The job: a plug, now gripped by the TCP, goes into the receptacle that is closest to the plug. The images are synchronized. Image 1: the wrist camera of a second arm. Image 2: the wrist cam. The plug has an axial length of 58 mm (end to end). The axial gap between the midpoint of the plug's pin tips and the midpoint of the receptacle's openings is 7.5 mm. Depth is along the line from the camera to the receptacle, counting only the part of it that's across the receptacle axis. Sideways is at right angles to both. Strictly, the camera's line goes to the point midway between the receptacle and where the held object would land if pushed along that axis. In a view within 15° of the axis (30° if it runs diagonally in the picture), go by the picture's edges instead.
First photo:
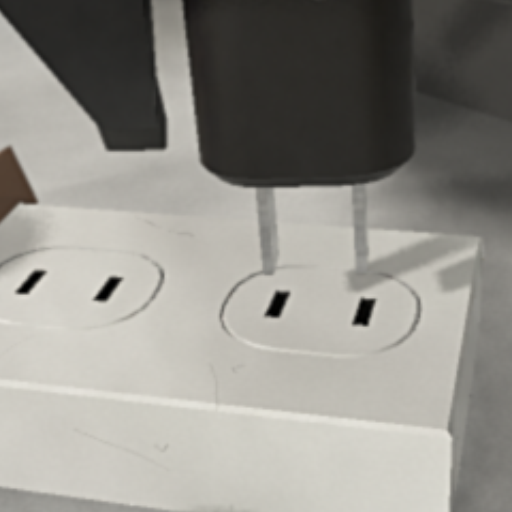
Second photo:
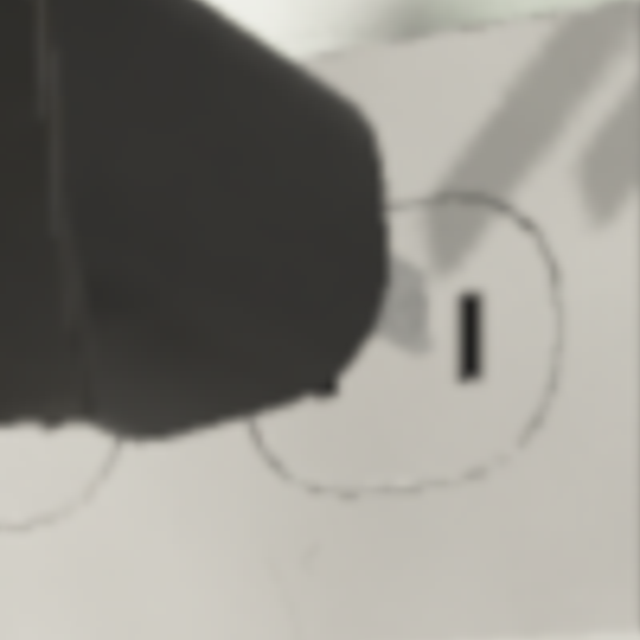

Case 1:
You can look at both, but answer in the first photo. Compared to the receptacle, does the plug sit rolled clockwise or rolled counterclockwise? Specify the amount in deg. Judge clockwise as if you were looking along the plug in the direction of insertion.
Counterclockwise, 7°
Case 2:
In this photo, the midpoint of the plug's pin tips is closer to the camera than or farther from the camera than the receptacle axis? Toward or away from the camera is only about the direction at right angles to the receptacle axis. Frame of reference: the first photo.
Closer
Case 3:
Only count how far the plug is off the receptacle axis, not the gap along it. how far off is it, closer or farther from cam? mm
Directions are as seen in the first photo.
closer, 1.0 mm
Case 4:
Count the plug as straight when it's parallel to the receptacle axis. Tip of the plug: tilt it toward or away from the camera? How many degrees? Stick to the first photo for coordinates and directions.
Away, 5°
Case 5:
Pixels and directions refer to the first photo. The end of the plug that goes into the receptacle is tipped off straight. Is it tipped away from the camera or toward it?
toward
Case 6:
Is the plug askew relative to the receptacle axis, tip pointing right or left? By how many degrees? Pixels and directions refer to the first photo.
Right, 1°
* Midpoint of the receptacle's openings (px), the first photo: (320, 307)
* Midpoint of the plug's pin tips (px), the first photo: (316, 266)
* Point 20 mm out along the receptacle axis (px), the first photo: (315, 182)
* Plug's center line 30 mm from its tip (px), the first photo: (303, 53)
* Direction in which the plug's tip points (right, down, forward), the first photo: [0.07, 0.90, 0.42]
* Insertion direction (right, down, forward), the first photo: [0.05, 0.86, 0.50]
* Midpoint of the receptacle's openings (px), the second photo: (398, 345)
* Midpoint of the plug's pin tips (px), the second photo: (350, 336)
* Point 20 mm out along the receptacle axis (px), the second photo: (266, 284)
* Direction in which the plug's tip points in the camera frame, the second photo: [0.50, 0.16, 0.85]
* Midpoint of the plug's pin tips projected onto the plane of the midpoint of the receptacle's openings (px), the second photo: (397, 358)
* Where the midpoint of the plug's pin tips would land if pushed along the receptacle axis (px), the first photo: (318, 311)
